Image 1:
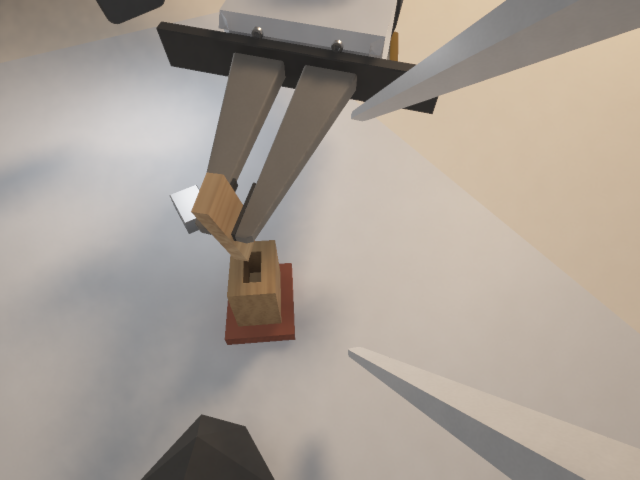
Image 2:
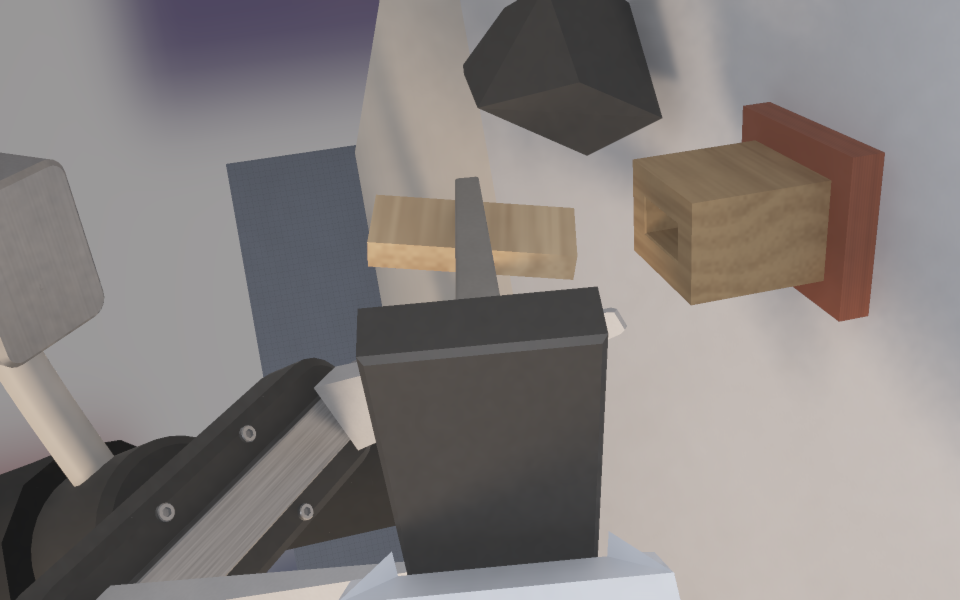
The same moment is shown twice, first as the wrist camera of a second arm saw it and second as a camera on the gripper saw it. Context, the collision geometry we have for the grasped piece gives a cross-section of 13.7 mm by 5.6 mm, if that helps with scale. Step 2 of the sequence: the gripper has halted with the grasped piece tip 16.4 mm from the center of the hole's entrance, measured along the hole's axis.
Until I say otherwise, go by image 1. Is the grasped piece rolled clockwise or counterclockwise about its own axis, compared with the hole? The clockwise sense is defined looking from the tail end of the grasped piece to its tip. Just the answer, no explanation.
clockwise
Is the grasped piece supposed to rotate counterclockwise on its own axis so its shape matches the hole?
yes
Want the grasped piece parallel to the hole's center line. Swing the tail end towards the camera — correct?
no
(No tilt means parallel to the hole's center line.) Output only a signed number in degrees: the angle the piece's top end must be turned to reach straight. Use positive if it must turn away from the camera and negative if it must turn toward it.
11
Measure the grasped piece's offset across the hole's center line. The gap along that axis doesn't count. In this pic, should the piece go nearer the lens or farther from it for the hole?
Farther
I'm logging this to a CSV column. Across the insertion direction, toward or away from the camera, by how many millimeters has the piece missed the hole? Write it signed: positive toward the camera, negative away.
1.0
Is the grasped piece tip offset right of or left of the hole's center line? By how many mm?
right, 0.1 mm
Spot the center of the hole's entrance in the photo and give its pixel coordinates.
(252, 266)
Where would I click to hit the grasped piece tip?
(246, 243)
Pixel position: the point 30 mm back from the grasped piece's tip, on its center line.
(216, 204)
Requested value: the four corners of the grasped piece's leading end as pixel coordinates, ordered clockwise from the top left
(245, 226), (258, 228), (248, 261), (234, 258)
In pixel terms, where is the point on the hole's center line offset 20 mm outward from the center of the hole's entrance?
(244, 235)
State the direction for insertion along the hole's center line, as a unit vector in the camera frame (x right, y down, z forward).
[0.01, 0.63, 0.78]
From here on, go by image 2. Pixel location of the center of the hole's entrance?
(660, 229)
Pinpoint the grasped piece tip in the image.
(573, 243)
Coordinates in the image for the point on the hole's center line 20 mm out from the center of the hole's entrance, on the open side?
(556, 246)
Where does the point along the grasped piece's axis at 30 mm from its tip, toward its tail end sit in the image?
(409, 232)
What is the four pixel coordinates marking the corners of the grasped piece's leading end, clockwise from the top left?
(574, 208), (577, 256), (573, 279), (570, 231)
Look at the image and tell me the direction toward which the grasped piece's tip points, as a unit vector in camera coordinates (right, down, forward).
[1.00, 0.07, 0.02]
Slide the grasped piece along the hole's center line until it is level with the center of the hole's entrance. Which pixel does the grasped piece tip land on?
(658, 228)
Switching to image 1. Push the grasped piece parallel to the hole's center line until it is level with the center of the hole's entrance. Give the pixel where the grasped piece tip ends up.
(252, 268)
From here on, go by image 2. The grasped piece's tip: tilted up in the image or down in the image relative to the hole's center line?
down
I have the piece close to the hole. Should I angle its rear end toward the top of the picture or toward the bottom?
Bottom
